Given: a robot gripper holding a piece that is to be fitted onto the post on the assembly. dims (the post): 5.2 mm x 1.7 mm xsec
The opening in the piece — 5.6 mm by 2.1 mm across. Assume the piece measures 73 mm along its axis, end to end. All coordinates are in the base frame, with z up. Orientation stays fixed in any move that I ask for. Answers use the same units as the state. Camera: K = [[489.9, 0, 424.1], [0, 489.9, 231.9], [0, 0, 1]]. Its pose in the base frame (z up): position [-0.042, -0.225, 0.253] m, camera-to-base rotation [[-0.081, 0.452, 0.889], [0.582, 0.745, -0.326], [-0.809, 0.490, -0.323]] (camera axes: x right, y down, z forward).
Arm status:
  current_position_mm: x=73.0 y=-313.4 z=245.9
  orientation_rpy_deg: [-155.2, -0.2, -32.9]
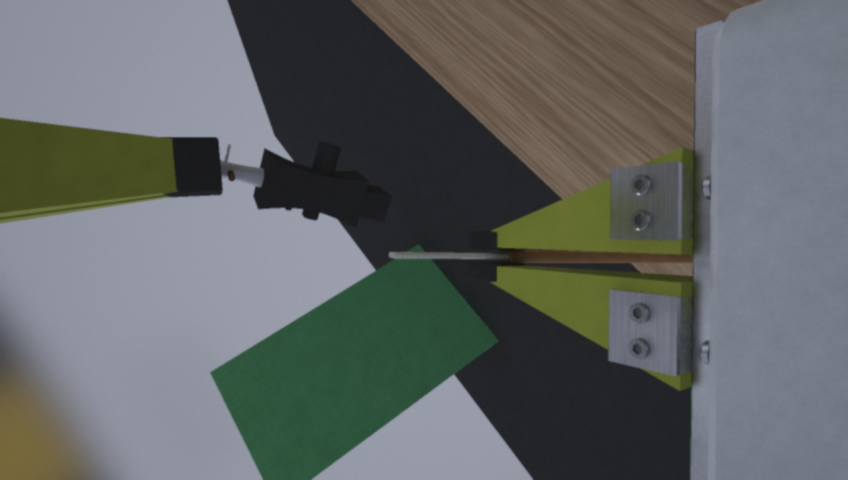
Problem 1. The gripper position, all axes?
x=73.0 y=-313.4 z=245.9

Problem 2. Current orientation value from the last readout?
[-155.2, -0.2, -32.9]
